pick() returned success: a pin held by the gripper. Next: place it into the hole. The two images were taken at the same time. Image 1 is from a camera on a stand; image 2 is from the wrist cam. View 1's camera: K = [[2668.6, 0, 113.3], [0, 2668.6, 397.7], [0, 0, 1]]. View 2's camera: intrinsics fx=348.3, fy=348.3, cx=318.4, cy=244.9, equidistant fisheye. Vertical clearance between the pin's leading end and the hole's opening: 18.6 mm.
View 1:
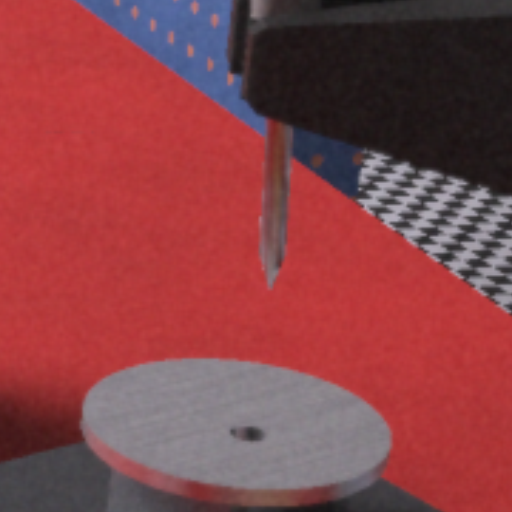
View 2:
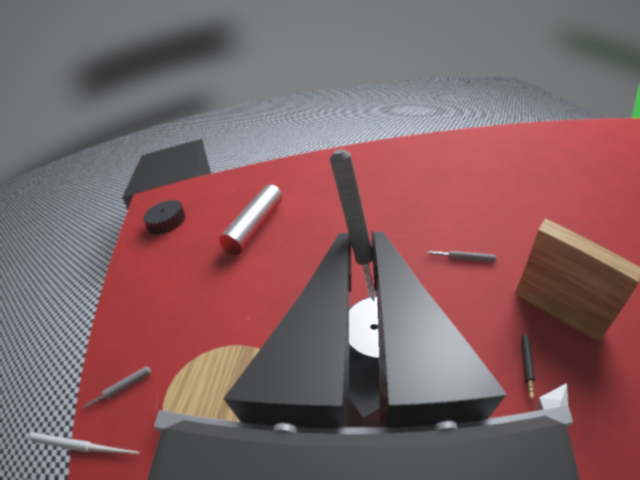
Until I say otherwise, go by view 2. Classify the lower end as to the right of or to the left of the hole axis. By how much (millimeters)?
Left, 0.4 mm

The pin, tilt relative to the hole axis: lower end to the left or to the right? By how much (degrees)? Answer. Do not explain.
Right, 10 degrees

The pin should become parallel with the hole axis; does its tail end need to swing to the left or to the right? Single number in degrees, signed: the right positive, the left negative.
10

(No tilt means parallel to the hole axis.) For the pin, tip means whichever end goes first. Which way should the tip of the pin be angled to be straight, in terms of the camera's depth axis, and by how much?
Away from the camera, 5°

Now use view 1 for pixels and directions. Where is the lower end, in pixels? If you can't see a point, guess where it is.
(270, 287)

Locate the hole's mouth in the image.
(248, 433)

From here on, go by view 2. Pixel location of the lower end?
(373, 302)

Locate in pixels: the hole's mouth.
(373, 326)

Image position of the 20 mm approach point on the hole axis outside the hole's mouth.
(374, 299)

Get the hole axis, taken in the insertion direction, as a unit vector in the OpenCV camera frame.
[0.09, 0.77, 0.63]

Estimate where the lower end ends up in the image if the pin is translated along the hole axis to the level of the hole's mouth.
(373, 327)

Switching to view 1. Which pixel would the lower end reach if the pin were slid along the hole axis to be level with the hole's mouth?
(252, 435)
